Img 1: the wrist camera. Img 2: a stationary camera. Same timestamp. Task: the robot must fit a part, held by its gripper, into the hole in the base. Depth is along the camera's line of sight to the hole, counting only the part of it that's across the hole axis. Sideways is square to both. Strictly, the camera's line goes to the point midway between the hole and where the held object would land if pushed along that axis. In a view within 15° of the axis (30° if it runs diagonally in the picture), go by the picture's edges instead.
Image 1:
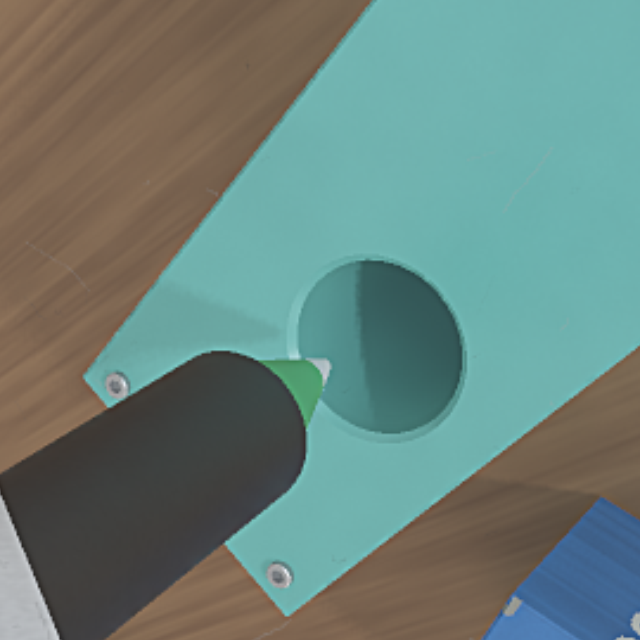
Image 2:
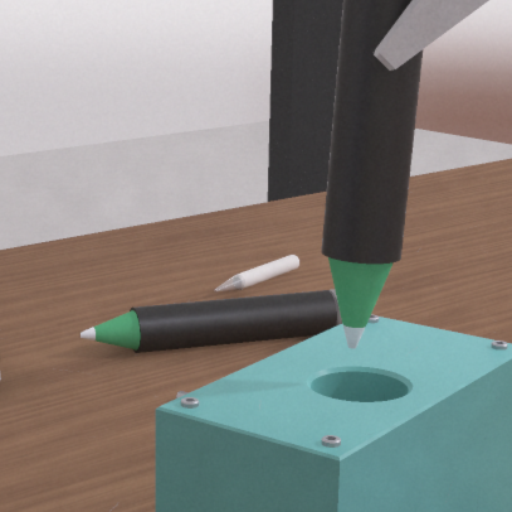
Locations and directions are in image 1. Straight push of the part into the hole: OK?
Not yet. Tilt the part's tail end 3° farther from the camera, pivoting on its leading end. Move the part 1.9 mm down in the image. Then guide it straight in.

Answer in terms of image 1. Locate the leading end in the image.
x=323, y=365

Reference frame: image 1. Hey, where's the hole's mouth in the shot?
x=372, y=351

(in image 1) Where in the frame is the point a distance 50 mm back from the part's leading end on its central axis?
x=83, y=534

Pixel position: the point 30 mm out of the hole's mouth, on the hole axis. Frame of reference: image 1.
x=241, y=441

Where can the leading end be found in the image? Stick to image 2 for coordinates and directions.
x=352, y=347

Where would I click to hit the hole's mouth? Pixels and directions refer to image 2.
x=359, y=383

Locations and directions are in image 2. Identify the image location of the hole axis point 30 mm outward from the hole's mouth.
x=365, y=258

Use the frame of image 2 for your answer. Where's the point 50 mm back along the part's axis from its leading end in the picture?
x=373, y=131

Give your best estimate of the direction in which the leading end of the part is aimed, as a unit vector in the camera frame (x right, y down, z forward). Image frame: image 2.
[-0.05, 0.96, 0.29]

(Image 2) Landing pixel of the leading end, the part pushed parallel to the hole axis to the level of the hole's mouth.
x=350, y=382

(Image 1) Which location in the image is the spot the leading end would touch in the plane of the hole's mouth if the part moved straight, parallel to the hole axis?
x=358, y=342

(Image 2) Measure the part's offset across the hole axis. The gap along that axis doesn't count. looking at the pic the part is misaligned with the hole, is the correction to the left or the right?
to the right

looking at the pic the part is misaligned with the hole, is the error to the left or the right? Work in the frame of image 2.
to the left
